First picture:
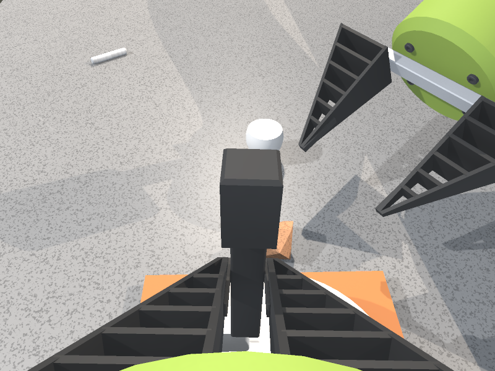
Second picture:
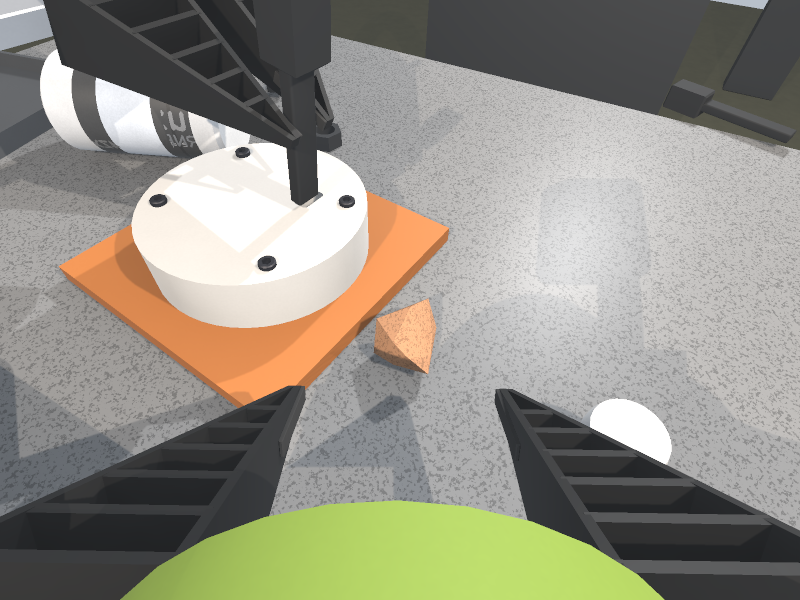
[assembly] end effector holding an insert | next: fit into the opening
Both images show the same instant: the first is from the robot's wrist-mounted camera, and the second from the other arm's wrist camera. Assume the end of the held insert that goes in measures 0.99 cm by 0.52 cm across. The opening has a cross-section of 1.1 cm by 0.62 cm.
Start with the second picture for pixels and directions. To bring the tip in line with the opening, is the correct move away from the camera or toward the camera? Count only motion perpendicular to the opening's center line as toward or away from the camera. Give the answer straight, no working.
away
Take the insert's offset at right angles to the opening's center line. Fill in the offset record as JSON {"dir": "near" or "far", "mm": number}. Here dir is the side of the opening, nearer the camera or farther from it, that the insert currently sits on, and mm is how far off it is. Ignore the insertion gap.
{"dir": "near", "mm": 4.5}
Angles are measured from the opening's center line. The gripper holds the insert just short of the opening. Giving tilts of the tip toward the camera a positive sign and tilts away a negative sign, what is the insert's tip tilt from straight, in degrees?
-6°
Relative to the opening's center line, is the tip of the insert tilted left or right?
left
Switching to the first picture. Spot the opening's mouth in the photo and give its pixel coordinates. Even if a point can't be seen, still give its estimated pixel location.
(233, 342)
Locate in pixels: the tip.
(245, 331)
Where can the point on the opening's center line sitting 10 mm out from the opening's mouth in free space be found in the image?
(233, 330)
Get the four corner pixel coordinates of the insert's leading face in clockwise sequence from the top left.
(232, 325), (257, 325), (258, 337), (232, 336)
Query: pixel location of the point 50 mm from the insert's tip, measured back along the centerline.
(249, 230)
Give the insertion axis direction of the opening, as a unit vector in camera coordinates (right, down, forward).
[-0.01, 0.70, 0.72]
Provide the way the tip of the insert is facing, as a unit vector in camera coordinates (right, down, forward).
[-0.02, 0.78, 0.63]
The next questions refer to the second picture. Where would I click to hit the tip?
(304, 197)
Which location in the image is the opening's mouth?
(309, 198)
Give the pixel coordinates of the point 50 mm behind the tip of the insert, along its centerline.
(296, 62)
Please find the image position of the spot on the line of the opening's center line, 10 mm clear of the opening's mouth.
(305, 176)
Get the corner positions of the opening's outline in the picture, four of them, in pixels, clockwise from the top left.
(293, 202), (312, 188), (324, 194), (305, 208)
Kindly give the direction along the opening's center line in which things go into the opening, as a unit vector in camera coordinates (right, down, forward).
[-0.03, 0.66, 0.75]
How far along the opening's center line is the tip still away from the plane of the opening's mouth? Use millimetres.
3.9 mm
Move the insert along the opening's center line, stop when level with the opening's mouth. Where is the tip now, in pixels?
(306, 206)
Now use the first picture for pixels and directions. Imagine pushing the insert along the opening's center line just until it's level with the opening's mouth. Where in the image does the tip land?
(245, 335)
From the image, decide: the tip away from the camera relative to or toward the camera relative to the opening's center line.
away
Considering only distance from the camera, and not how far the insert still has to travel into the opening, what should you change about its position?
Move it closer to the camera
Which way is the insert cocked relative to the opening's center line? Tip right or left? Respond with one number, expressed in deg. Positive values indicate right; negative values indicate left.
-1
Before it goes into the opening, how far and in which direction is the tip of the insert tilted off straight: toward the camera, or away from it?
7° toward the camera
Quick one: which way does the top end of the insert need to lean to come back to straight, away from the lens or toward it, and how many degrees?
Toward the lens, 7°
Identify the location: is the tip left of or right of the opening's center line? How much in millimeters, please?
right, 4.1 mm
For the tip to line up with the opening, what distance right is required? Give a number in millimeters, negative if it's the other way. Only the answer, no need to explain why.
-4.1
